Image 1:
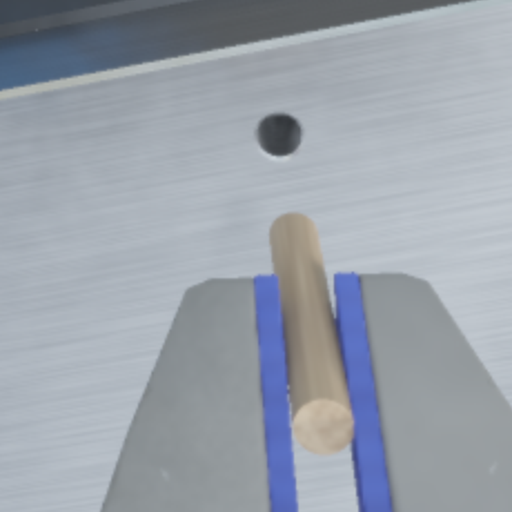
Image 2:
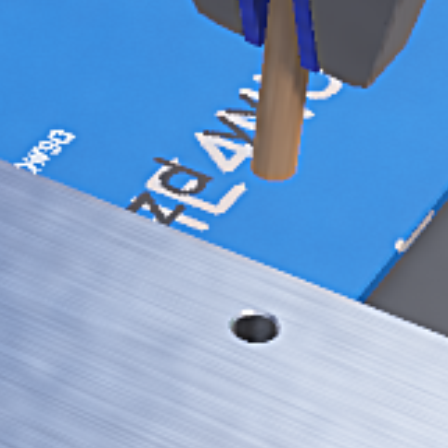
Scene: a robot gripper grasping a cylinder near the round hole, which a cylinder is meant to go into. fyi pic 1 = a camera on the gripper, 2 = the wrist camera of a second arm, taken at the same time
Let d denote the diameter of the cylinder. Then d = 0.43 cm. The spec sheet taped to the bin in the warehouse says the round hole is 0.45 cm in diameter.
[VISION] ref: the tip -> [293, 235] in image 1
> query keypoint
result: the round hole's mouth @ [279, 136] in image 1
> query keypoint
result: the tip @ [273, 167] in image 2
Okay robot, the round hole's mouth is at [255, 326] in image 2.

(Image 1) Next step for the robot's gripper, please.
It's lined up and straight, so slide it straight in.

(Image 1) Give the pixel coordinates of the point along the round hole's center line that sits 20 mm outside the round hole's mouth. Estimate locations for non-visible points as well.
[293, 236]

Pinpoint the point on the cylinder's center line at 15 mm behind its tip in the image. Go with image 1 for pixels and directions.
[308, 330]

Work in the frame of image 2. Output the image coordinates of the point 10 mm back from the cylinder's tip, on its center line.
[284, 76]

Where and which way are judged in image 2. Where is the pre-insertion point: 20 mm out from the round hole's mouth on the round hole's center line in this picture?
[274, 164]

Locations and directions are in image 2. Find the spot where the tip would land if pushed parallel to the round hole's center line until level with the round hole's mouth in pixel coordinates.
[254, 326]

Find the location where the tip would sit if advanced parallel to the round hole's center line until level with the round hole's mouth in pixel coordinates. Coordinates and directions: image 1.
[279, 137]
